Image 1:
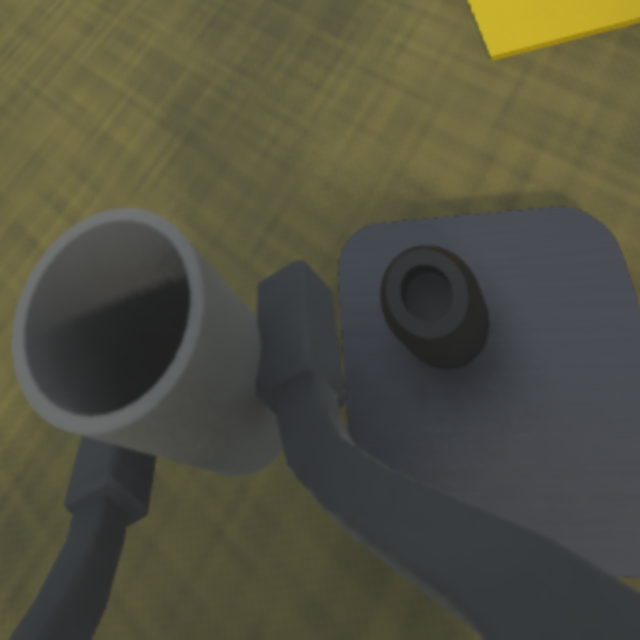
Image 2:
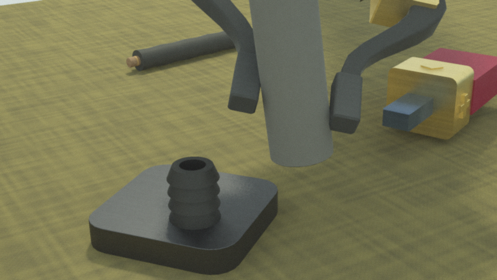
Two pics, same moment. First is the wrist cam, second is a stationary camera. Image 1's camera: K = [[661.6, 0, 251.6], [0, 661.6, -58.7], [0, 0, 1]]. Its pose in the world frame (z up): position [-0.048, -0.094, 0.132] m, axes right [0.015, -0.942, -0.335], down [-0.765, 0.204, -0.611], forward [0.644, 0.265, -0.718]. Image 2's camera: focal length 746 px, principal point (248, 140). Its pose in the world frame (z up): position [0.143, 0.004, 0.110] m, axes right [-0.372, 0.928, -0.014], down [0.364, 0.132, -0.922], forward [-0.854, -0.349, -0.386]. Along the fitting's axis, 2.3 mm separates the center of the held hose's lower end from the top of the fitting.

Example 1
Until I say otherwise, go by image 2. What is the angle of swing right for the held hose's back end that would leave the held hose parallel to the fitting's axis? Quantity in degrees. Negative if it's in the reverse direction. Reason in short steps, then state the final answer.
Leading end at (301, 154)
30 mm back along its center line: (289, 49)
If it were straight, that would be at (303, 48)
The difference has a component of 14.0 px left
At about 3.84 px/mm, that's 14.0 / 3.84 = 3.6 mm
Its back end leans asin(3.6 / 30) = 7° that way, so its leading end points right
Answer: 7
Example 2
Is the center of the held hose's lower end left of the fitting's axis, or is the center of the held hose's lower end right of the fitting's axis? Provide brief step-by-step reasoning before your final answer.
Leading end at (301, 154), fitting at (192, 164)
Gap along the axis ≈ 2.3 mm
Pushed straight on, it lands at (301, 162)
Its miss has a component of 109.3 px right
Scale that way ≈ 3.62 px/mm
Offset = 109.3 / 3.62 = 30.2 mm
Answer: right
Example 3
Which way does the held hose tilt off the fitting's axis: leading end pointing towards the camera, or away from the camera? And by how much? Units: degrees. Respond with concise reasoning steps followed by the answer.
If it were straight, the held hose would be seen about 66° from end-on
It's seen about 67° from end-on
Its back end leans 67 - 66 = 1° away from the camera, so its leading end points towards the camera
Answer: towards, 1°
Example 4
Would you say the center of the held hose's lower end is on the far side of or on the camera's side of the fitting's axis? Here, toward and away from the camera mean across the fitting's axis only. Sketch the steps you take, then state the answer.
Image 2: leading end at (301, 154), fitting at (192, 164)
Image 1: leading end at (238, 396), fitting at (426, 292)
Let g be the gap along the axis, d the offset away from image 2's camera, and s the offset to the right in image 2
s ≈ 30.2 mm
In image 2 it looks 1.4 mm out along the axis: 0.91 g + 0.41 d - 0.03 s = 1.4
In image 1 it looks 2.4 mm out along the axis: 0.24 g - 0.97 d + 0.08 s = 2.4
Solving: g = 2.3 mm, d = 0.6 mm
Answer: far side
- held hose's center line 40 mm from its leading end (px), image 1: (141, 332)
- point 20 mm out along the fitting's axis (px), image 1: (402, 254)
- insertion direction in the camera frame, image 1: [0.33, 0.61, 0.72]
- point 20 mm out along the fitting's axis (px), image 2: (189, 96)
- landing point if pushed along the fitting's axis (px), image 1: (243, 398)
